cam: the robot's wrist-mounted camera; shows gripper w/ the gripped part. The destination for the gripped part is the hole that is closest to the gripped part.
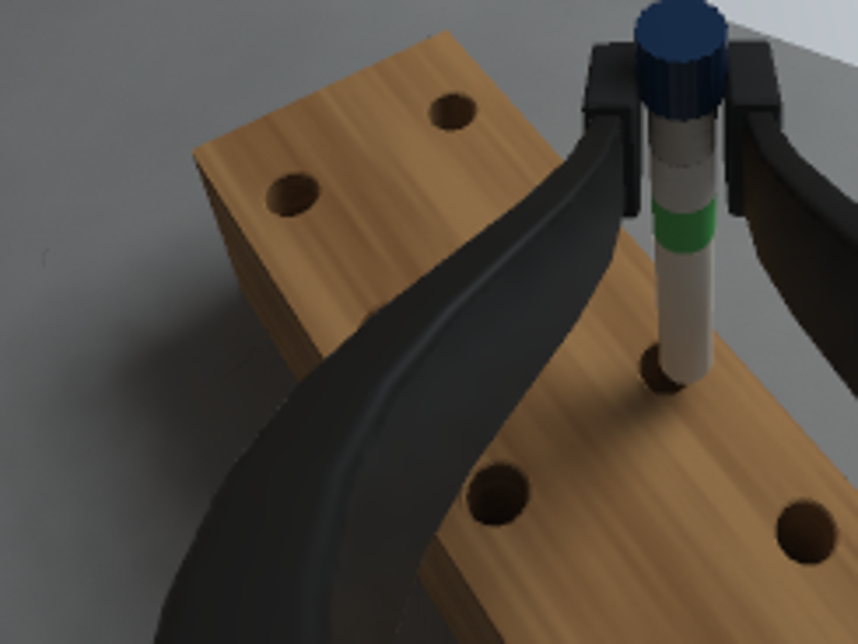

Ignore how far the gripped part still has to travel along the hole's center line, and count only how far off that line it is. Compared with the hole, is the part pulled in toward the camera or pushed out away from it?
Pulled in

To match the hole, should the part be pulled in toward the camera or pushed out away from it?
Pushed out

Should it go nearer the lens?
No

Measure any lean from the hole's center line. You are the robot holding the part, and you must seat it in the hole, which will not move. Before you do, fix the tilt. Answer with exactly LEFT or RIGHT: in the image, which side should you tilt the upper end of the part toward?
RIGHT

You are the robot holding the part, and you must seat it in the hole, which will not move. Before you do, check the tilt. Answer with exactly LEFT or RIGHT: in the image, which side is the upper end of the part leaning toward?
LEFT

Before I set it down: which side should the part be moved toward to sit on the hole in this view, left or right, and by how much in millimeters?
Left, 3.2 millimeters

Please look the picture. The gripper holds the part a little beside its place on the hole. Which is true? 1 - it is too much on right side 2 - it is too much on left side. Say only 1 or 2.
1
